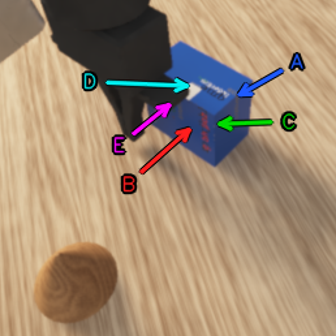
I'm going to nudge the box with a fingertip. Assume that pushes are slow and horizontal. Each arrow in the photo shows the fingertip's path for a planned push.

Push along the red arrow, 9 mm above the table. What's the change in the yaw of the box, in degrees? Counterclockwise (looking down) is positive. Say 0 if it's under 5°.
0
